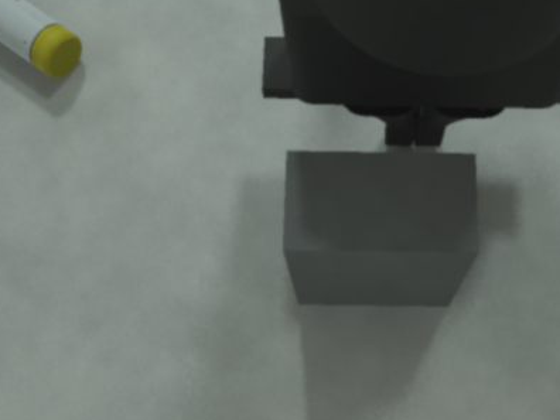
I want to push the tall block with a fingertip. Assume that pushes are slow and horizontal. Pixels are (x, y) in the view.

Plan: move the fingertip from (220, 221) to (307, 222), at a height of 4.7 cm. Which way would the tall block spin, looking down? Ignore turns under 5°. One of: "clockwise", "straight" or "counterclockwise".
straight
